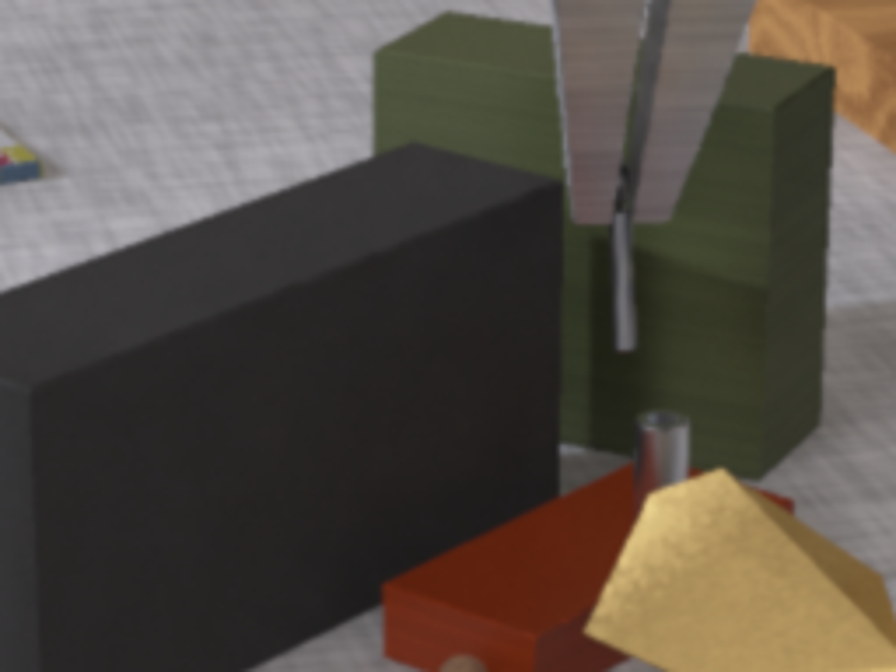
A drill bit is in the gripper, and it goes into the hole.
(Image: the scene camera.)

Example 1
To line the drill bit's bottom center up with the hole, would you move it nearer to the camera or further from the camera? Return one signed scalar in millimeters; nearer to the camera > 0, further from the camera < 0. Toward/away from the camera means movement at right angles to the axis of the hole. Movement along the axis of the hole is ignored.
-3
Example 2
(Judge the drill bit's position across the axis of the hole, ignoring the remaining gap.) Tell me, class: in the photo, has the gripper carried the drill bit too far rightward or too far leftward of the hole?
It has carried it too far leftward.
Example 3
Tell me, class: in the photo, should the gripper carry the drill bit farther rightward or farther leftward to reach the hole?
It should carry it farther rightward.
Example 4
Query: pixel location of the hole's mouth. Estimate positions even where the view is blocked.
(662, 419)
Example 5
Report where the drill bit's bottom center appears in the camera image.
(625, 349)
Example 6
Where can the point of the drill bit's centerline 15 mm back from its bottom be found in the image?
(621, 255)
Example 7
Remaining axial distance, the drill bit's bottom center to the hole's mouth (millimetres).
13 mm
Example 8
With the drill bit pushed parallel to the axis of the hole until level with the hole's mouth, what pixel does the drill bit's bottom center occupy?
(623, 424)
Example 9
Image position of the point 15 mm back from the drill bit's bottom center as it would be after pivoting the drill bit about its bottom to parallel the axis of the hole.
(627, 257)
